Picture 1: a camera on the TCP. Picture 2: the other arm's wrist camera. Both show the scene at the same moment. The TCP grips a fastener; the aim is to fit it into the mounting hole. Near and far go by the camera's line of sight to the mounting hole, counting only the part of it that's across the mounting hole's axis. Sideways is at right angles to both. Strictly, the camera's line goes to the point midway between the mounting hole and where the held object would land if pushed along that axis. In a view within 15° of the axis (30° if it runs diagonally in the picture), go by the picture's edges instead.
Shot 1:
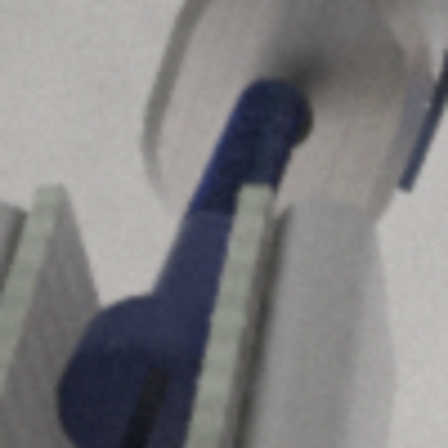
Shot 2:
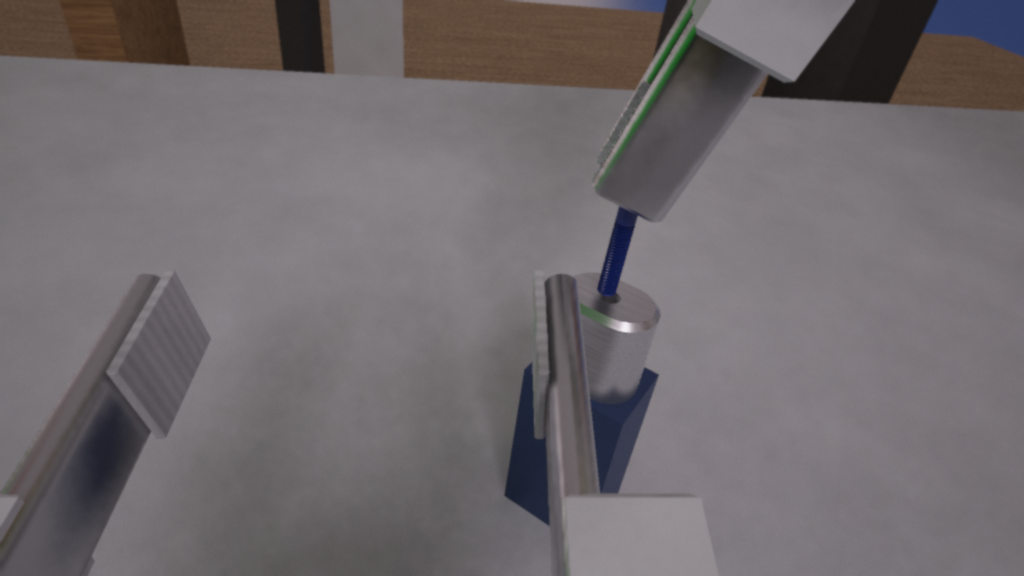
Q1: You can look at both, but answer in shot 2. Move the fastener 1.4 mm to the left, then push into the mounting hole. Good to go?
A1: Not yet. That move goes the wrong way. Shift the fastener 1.4 mm to the right. Then slide it straight in.
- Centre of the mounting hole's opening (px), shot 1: (276, 117)
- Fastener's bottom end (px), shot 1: (271, 108)
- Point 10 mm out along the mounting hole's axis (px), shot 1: (247, 176)
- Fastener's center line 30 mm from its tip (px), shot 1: (181, 327)
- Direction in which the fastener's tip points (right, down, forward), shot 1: [0.00, -0.47, 0.88]
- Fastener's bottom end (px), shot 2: (606, 290)
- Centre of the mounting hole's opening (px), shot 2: (610, 296)
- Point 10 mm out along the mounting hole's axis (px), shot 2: (618, 265)
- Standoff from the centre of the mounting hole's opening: 1.5 mm
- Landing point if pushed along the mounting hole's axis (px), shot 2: (605, 295)
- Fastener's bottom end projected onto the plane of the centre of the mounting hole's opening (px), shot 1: (275, 99)
